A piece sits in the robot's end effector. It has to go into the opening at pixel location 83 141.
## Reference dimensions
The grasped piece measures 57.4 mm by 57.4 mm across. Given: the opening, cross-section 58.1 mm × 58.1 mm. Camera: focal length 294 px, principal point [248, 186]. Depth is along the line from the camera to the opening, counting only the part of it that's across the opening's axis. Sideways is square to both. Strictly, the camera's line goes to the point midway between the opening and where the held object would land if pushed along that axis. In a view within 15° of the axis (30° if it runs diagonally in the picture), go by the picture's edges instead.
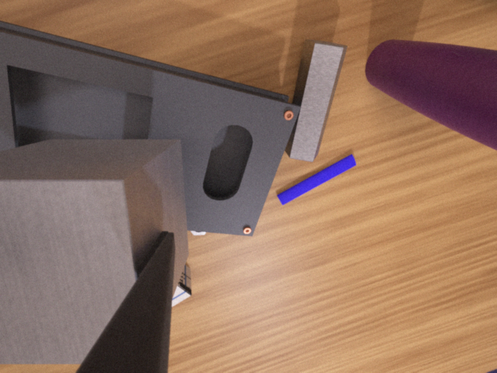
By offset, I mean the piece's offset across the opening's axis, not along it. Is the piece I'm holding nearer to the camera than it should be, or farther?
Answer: It's farther than it should be.
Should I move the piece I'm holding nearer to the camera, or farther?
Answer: I should move it nearer.
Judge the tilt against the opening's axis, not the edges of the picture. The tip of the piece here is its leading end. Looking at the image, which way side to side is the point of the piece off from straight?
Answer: Right
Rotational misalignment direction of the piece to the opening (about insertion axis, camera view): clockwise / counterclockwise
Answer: counterclockwise
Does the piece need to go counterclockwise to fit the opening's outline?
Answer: No
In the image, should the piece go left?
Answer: Yes
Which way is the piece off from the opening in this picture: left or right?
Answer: right
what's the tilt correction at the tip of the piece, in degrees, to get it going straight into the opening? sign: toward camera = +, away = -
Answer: +7°
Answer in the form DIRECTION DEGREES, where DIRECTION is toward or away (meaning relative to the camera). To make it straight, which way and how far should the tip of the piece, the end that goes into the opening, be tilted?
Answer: toward 7
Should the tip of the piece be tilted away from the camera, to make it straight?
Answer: No
